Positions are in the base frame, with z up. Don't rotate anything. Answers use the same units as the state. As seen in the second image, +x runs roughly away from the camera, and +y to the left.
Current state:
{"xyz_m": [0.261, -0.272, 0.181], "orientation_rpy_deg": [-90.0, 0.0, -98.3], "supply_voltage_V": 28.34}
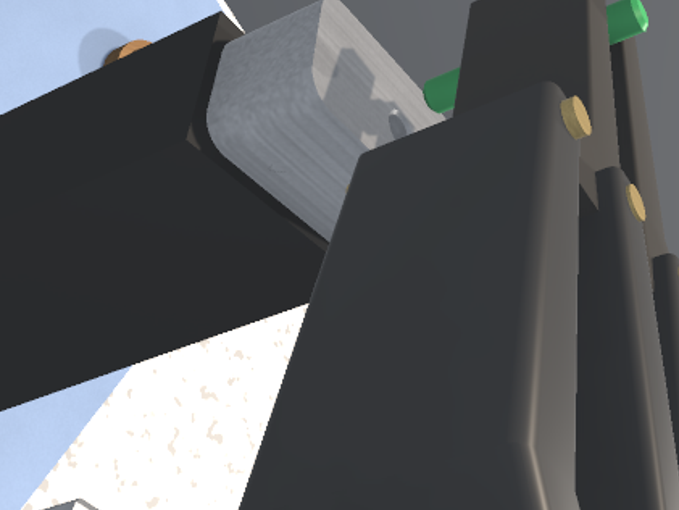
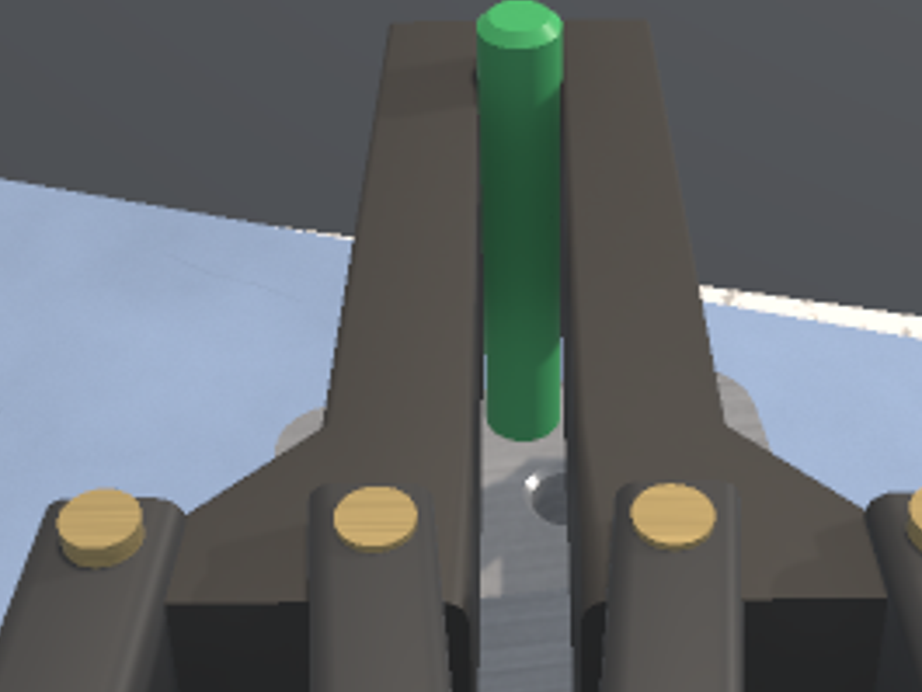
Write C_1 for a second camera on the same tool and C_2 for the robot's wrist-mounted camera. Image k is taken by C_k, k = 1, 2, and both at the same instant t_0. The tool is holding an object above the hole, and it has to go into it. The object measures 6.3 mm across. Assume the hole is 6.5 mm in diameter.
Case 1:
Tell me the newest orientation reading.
[-90.0, 0.0, -98.3]
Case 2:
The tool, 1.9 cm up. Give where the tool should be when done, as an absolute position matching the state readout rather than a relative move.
[0.261, -0.272, 0.200]
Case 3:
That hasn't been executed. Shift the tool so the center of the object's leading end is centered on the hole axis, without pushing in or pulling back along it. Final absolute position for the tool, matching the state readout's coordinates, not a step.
[0.260, -0.276, 0.181]
